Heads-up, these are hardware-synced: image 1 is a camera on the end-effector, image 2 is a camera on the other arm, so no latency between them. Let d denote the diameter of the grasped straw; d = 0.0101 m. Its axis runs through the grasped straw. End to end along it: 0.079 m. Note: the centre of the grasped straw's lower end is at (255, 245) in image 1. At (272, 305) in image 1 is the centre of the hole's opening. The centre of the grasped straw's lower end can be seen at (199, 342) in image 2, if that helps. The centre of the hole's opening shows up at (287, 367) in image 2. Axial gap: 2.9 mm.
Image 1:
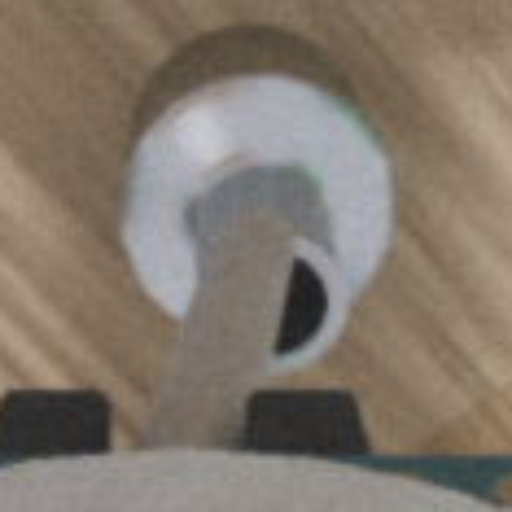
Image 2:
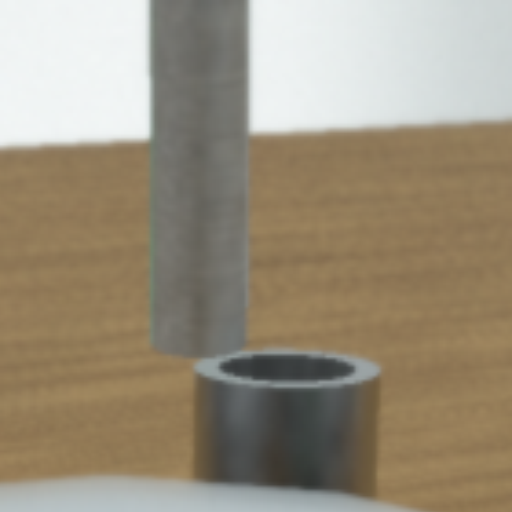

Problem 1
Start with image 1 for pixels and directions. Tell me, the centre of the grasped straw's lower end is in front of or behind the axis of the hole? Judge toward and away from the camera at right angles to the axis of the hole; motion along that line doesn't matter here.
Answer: In front
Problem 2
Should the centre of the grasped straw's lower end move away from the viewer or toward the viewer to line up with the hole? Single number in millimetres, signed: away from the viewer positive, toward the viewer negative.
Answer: +9.4
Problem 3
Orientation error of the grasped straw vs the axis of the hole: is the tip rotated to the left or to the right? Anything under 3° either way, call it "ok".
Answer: Right
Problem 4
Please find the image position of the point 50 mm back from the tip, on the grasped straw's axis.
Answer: (202, 420)
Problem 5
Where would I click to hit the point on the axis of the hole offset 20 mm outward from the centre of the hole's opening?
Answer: (281, 367)
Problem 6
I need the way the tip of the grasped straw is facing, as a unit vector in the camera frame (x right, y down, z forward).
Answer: [0.14, -0.45, 0.88]
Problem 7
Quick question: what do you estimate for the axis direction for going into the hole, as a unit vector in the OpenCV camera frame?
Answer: [0.00, -0.45, 0.89]
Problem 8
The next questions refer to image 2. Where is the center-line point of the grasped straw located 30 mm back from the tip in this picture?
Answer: (199, 55)
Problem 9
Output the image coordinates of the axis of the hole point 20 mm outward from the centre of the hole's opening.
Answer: (291, 177)
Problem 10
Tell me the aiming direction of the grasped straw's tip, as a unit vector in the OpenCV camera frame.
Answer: [0.01, 0.92, 0.38]
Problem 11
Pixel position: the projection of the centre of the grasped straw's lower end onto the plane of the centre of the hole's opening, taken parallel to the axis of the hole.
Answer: (198, 369)
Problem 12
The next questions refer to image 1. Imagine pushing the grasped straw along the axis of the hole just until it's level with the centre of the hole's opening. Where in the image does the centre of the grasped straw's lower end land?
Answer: (254, 237)
